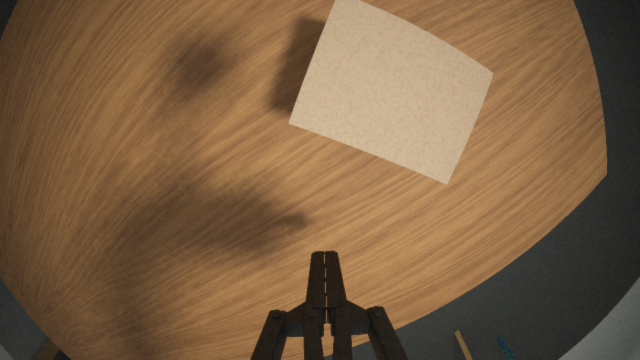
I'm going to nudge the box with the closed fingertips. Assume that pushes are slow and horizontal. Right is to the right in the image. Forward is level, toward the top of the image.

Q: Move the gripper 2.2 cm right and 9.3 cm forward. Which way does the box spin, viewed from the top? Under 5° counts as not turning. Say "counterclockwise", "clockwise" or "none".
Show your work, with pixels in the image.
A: The push goes from (324, 259) to (372, 96).
In the image, it goes mostly up.
The center of mass is at (386, 90). Projected to the push's height, it's at (397, 91).
The push's line passes left of the center of mass.
Pushing up, left of the center of mass, turns it clockwise.
Answer: clockwise
